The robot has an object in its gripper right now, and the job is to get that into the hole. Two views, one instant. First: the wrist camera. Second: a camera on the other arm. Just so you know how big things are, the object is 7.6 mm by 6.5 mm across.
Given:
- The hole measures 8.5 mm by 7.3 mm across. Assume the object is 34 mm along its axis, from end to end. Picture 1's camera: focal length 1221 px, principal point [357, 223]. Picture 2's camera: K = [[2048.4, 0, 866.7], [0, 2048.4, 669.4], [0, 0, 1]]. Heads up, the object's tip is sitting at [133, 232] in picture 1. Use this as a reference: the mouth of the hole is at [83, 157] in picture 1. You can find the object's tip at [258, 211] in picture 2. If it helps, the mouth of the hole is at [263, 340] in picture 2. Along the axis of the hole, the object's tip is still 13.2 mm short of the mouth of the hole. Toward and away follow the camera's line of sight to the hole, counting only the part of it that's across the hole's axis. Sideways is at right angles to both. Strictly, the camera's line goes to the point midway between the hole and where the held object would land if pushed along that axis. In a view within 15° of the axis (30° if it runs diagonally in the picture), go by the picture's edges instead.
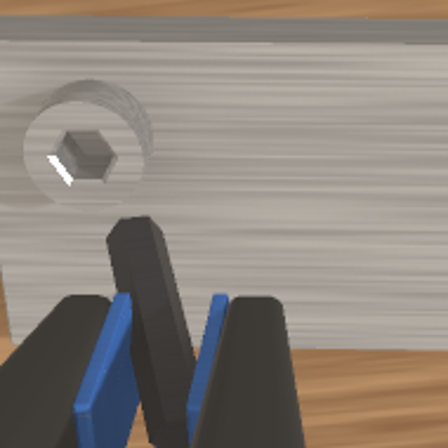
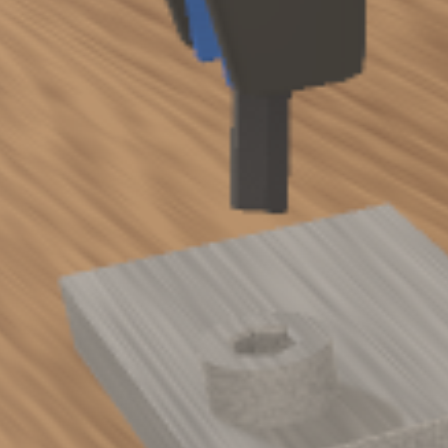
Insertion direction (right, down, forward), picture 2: [0.00, 0.82, 0.58]
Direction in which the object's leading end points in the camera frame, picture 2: [-0.08, 0.98, 0.18]
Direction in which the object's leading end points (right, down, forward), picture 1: [-0.29, -0.68, 0.67]
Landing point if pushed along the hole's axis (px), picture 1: [150, 188]
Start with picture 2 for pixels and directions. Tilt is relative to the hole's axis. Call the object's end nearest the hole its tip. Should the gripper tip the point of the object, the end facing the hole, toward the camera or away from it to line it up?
Away from it
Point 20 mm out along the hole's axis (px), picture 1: [48, 223]
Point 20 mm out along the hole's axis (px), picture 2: [235, 192]
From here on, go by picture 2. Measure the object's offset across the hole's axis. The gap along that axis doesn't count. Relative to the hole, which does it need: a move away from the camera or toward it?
toward
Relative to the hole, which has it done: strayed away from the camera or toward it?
away
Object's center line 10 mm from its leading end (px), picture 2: [260, 132]
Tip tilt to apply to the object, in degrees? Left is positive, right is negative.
-12°
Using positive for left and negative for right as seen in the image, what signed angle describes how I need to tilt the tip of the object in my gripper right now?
-12°
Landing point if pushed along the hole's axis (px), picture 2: [275, 306]
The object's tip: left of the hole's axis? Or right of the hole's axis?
Right
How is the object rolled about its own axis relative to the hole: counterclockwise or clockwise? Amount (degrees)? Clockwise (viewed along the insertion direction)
4° clockwise
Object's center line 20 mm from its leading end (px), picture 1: [160, 345]
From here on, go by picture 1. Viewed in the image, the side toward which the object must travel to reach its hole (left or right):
Left
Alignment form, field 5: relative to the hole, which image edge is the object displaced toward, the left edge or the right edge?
Right edge
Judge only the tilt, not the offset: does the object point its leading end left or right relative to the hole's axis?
Left
